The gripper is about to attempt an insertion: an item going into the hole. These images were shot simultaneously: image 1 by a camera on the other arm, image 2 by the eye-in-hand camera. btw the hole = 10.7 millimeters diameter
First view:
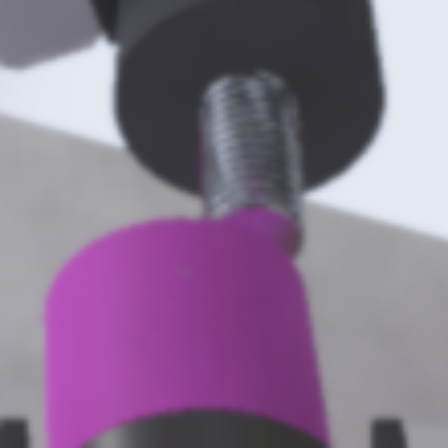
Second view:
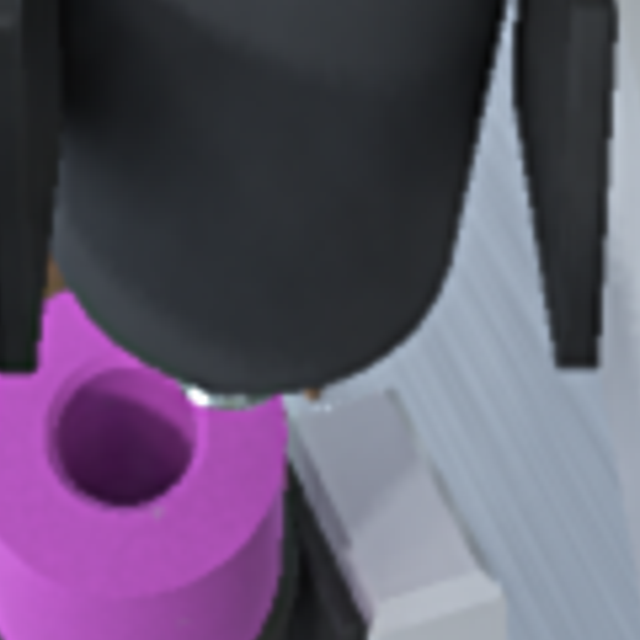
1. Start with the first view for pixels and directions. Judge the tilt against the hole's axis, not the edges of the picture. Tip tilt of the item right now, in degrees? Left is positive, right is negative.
+4°
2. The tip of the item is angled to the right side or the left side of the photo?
It is angled to the left side.
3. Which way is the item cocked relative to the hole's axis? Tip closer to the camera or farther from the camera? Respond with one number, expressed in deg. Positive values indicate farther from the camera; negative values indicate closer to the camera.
-1
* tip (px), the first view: [254, 242]
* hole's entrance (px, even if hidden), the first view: [176, 311]
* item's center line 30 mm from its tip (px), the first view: [247, 47]
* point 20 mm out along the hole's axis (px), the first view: [162, 163]
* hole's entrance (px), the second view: [126, 430]
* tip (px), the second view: [229, 350]
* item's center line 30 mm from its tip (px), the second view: [263, 117]
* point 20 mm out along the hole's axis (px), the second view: [121, 300]
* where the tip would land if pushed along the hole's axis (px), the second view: [228, 401]
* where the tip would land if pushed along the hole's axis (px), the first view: [263, 305]
